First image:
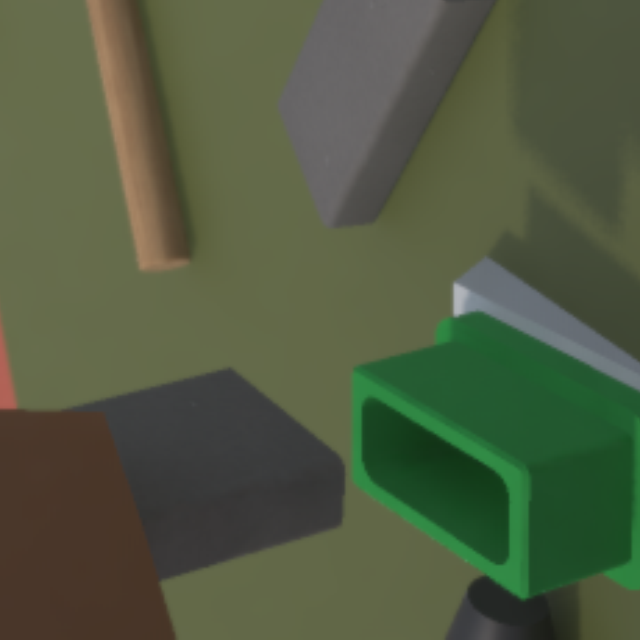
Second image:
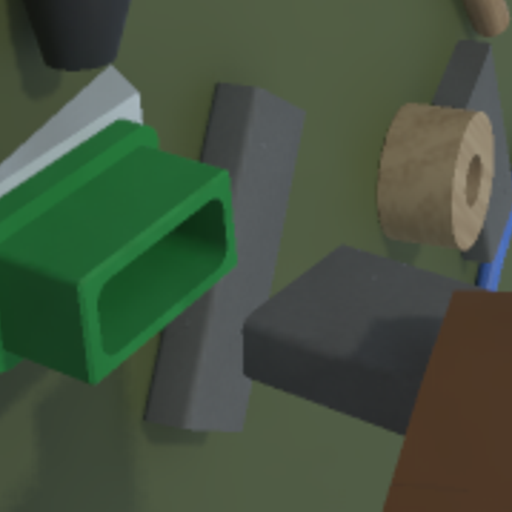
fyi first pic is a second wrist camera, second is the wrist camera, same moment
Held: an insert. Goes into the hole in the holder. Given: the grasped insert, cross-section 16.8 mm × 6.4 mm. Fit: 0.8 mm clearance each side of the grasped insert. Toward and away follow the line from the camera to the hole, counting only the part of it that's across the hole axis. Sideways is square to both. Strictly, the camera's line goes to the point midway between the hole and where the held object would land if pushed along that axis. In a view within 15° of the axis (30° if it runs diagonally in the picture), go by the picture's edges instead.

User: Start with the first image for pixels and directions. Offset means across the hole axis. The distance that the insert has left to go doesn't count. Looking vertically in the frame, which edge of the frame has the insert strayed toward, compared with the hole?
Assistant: The top edge
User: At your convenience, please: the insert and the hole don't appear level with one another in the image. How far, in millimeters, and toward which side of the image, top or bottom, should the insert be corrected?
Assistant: Toward the bottom, 5.7 mm
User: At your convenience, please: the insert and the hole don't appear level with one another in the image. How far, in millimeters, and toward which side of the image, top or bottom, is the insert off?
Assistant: Toward the top, 5.7 mm
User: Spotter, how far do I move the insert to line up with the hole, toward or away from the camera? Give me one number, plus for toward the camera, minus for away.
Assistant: +2.5 mm
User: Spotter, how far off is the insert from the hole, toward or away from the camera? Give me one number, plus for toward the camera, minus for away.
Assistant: -2.5 mm
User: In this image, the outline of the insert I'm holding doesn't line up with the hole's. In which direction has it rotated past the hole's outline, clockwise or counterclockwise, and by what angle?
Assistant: Clockwise, 5°.
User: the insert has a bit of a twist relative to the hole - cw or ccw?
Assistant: cw
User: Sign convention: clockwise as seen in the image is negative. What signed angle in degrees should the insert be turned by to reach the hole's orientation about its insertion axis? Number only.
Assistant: 5
